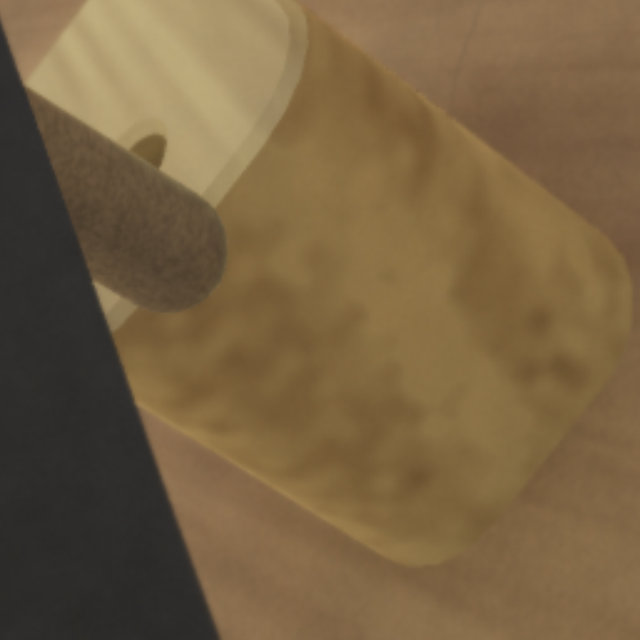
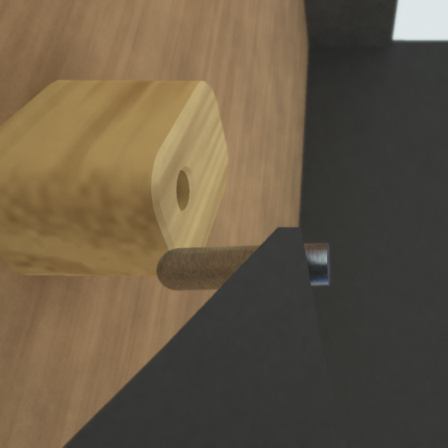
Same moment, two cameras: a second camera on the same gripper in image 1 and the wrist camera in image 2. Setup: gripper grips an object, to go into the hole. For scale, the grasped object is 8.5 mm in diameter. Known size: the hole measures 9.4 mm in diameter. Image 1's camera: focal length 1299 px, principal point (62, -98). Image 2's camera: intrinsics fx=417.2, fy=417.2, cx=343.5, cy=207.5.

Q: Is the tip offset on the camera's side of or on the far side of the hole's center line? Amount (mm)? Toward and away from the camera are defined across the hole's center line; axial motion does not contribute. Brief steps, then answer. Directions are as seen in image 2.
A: Image 2: tip at (158, 269), hole at (186, 190)
Image 1: tip at (212, 276), hole at (122, 176)
Let g be the gap along the axis, d the offset away from image 2's camera, and s the offset downward in image 2
s ≈ 16.9 mm
In image 2 it looks -5.2 mm out along the axis: 0.94 g + 0.35 d - 0.03 s = -5.2
In image 1 it looks 2.2 mm across the axis (down is positive): -0.84 d - 0.55 s = 2.2
Solving: g = 0.1 mm, d = -13.7 mm
=> camera's side, 13.7 mm
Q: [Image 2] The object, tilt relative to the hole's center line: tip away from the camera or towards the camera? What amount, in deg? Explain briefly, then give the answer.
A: If it were straight, the object would be seen about 66° from end-on
It's seen about 65° from end-on
Its rear end leans 66 - 65 = 1° towards the camera, so its tip points away from the camera
=> away, 1 degree
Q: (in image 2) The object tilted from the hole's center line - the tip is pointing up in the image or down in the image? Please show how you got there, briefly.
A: Tip at (158, 269)
30 mm back along its center line: (310, 265)
If it were straight, that would be at (310, 270)
The difference has a component of 5.9 px up in the image
At about 5.1 px/mm, that's 5.9 / 5.1 = 1.2 mm
Its rear end leans asin(1.2 / 30) = 2° that way, so its tip points down in the image
=> down
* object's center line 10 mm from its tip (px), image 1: (96, 205)
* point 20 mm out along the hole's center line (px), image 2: (272, 191)
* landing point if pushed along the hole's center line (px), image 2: (157, 269)
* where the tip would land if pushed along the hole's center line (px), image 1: (214, 278)
